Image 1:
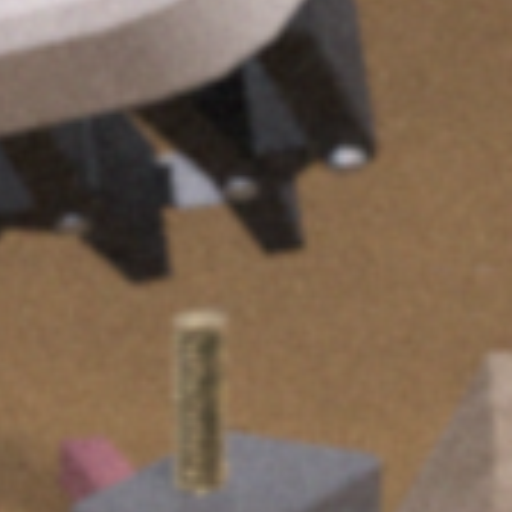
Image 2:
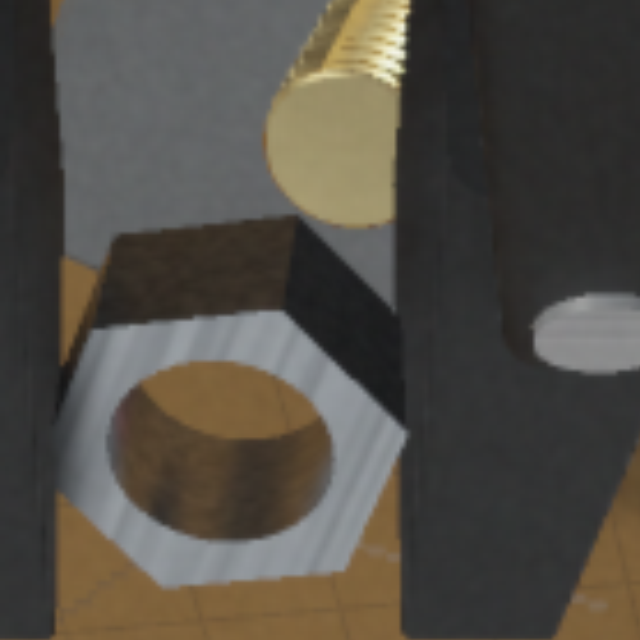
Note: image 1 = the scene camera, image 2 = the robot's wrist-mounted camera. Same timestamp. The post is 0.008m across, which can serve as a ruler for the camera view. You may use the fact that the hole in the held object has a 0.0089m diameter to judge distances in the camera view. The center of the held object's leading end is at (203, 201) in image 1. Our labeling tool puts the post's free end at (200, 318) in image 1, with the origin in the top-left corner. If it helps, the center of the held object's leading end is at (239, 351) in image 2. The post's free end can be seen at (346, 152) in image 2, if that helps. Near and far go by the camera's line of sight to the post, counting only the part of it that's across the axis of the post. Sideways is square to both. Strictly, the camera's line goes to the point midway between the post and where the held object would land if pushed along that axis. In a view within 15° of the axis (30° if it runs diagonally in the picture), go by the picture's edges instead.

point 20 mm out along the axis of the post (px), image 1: (199, 184)
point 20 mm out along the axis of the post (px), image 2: (231, 369)
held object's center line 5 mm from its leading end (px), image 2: (225, 425)
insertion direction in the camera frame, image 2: [0.25, -0.51, 0.82]
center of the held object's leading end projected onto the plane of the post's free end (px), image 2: (338, 165)
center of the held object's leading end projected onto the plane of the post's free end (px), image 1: (203, 317)
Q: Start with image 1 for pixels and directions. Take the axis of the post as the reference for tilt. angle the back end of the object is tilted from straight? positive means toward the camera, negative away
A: -8°
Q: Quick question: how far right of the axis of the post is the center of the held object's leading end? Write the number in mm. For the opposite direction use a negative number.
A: 0
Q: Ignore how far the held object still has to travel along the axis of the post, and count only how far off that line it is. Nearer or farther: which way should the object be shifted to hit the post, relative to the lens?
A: Nearer
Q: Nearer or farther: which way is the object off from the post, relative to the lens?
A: Farther
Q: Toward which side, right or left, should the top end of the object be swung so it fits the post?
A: right
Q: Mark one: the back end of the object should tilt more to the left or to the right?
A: right
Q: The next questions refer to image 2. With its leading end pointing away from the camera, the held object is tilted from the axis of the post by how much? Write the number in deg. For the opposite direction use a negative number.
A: -3
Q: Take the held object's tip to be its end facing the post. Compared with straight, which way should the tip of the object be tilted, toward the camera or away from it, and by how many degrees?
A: Away from the camera, 3°
